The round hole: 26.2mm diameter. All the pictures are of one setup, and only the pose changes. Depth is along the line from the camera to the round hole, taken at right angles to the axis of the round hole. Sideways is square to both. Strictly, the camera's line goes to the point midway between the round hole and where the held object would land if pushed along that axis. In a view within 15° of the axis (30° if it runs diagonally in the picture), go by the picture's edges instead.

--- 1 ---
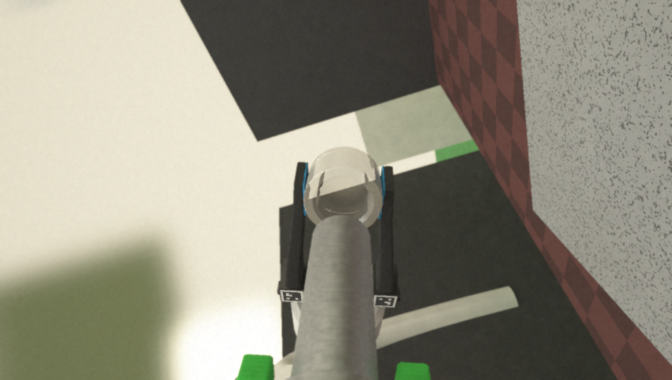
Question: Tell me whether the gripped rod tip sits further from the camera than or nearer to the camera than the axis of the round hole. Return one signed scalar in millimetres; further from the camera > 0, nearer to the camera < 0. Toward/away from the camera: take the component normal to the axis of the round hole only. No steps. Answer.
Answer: 0
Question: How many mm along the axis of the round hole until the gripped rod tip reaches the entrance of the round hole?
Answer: 27 mm

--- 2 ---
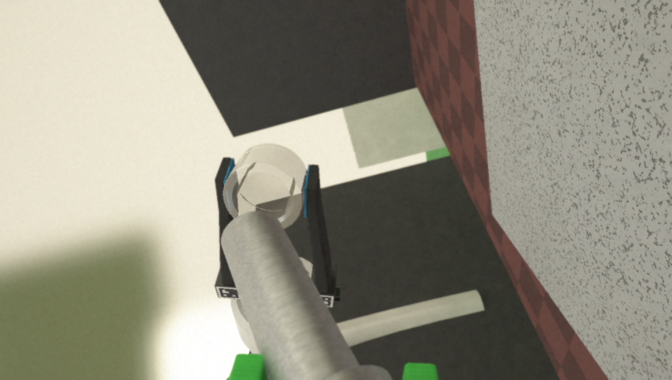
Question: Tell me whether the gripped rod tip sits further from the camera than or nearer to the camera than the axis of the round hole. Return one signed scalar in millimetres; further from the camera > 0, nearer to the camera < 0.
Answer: -5
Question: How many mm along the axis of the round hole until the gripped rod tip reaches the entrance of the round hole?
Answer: 32 mm

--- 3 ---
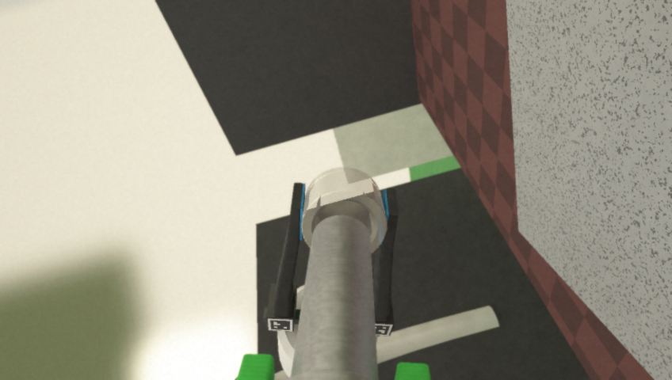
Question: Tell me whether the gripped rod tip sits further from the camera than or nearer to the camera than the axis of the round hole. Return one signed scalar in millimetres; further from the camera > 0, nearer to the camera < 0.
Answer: -2
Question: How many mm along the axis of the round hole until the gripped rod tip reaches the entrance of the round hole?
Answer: 10 mm

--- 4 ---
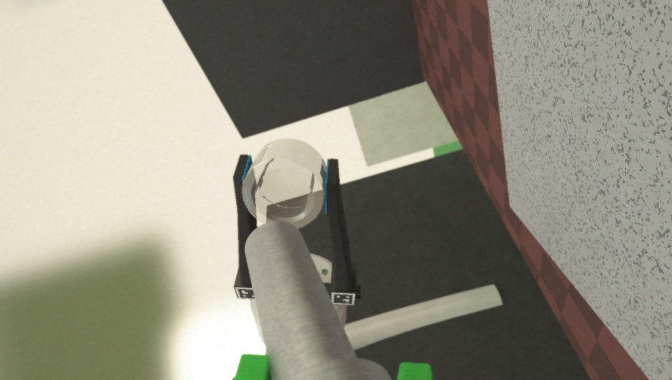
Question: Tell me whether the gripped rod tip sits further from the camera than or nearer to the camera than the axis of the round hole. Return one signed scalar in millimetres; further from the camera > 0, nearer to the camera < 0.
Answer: 7
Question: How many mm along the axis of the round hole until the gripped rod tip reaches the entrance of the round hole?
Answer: 26 mm

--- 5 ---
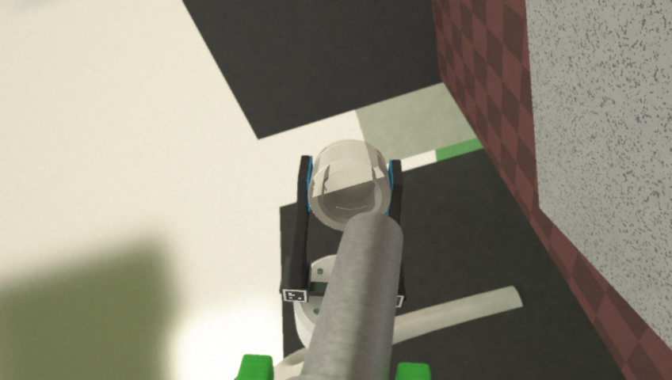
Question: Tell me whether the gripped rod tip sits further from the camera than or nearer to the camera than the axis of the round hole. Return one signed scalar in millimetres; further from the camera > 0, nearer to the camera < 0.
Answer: 4
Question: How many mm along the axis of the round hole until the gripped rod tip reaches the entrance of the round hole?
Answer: 22 mm

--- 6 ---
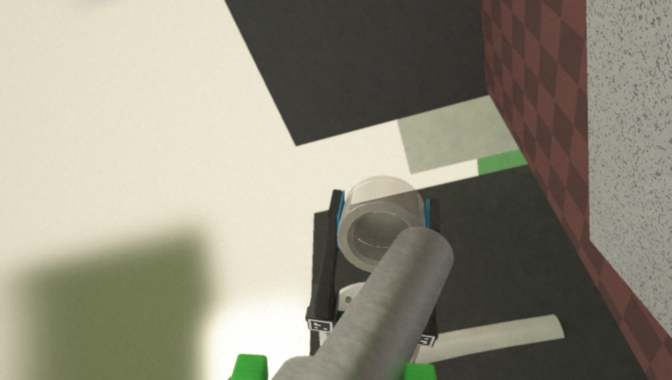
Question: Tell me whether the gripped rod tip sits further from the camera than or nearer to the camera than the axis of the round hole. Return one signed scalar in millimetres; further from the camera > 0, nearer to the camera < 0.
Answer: -1
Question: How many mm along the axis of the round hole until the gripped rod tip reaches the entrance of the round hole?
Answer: 7 mm

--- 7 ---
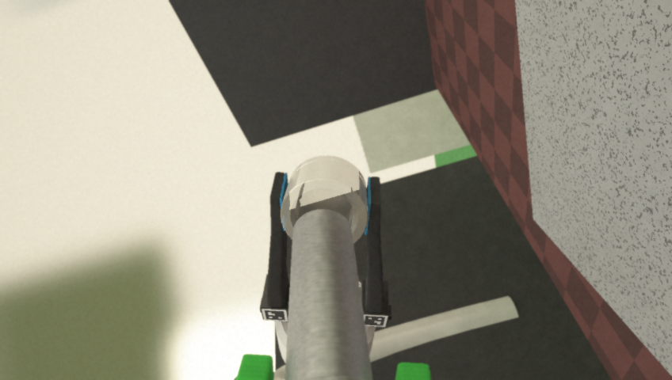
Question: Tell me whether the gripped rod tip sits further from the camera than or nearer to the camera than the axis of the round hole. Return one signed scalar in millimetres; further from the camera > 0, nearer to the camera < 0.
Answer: 0
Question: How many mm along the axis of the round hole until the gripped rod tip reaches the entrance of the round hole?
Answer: 9 mm

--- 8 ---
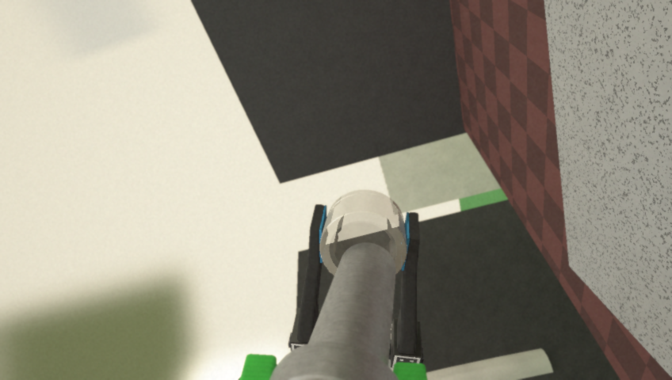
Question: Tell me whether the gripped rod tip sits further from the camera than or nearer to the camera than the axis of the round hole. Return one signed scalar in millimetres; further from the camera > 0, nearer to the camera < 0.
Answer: 6
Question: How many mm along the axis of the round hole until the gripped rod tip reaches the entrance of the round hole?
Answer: 3 mm
